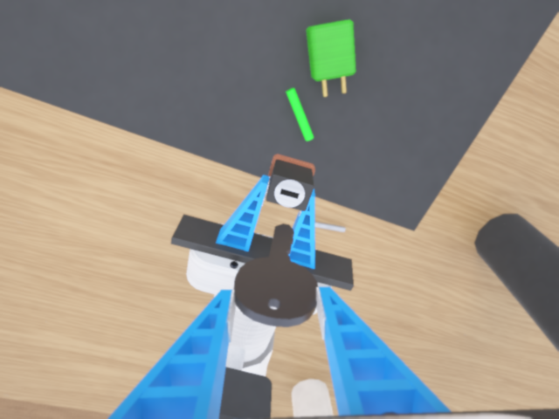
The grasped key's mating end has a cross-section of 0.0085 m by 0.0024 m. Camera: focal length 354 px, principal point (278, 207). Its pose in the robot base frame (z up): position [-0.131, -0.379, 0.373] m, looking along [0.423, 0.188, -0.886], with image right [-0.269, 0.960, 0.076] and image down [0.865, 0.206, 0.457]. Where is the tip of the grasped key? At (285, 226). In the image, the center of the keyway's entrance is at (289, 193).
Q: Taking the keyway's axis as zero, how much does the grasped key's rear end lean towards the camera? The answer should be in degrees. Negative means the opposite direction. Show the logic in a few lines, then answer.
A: If it were straight, the grasped key would be seen about 29° from end-on
It's seen about 33° from end-on
Its rear end leans 33 - 29 = 4° further from the camera, so its tip points nearer to the camera
So: -4

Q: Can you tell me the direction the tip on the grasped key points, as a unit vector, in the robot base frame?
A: [-0.09, 0.16, -0.98]

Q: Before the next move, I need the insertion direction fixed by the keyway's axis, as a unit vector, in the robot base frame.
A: [-0.01, 0.13, -0.99]

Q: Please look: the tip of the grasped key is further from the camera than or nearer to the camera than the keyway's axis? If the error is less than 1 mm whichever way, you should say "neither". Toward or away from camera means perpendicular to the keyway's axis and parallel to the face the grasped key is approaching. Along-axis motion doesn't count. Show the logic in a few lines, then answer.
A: Tip at (285, 226), keyway at (289, 193)
Gap along the axis ≈ 29.2 mm
Pushed straight in, it lands at (287, 197)
Its miss has a component of 4.1 px further from the camera
Scale that way ≈ 1.89 px/mm
Offset = 4.1 / 1.89 = 2.2 mm
So: further

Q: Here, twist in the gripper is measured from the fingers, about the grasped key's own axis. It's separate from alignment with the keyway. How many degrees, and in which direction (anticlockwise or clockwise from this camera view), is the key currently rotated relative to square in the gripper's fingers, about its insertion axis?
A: 10°, clockwise

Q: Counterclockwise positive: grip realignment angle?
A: +10°

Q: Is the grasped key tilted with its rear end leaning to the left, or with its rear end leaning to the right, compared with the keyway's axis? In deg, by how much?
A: left, 3°

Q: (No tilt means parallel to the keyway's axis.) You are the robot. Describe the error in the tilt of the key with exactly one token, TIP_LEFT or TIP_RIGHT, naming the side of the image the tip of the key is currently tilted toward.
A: TIP_RIGHT

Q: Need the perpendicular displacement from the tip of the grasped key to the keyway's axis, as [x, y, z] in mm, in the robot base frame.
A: [-2.3, 0.4, 0.1]

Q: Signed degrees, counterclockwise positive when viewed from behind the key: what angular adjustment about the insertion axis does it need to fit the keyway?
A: -7

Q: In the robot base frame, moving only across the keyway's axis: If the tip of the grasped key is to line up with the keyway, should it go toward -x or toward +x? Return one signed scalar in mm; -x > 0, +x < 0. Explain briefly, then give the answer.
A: Move to the right ≈ 0.9 mm, along [-0.23, 0.97, 0.13]
Move further from the camera ≈ -2.2 mm, along [0.97, 0.22, 0.02]
x: 0.9 × -0.23 + -2.2 × 0.97 = -2.3 mm
So: 2.3
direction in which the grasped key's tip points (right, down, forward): [0.10, -0.50, 0.86]
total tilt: 5°
